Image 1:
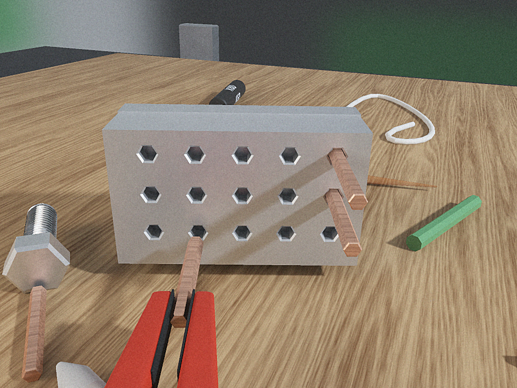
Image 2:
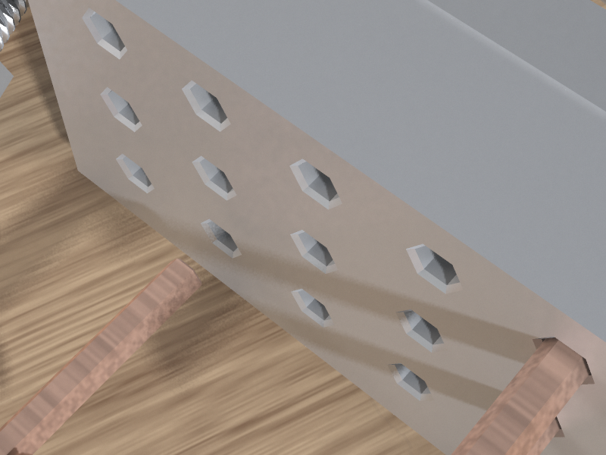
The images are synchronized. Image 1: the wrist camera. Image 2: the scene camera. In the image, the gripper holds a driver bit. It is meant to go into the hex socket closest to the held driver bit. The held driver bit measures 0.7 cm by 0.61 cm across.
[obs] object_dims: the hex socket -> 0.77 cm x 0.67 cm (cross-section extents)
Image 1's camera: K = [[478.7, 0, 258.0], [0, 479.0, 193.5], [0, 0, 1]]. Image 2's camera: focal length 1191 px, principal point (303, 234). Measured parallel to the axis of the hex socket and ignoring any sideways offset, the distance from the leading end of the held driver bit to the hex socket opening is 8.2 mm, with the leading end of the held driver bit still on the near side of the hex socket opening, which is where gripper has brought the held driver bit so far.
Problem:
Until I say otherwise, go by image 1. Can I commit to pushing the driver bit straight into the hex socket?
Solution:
Yes. It's lined up and straight, so push it straight in.
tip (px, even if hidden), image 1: (196, 242)
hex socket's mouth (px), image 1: (198, 232)
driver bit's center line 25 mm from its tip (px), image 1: (189, 273)
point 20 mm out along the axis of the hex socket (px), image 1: (193, 255)
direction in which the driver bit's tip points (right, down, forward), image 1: [-0.01, -0.41, 0.91]
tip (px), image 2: (188, 271)
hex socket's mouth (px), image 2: (221, 238)
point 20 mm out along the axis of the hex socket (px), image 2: (139, 319)
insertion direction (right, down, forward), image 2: [0.64, -0.66, 0.38]
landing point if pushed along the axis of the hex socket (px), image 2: (220, 239)
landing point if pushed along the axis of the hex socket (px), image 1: (197, 233)
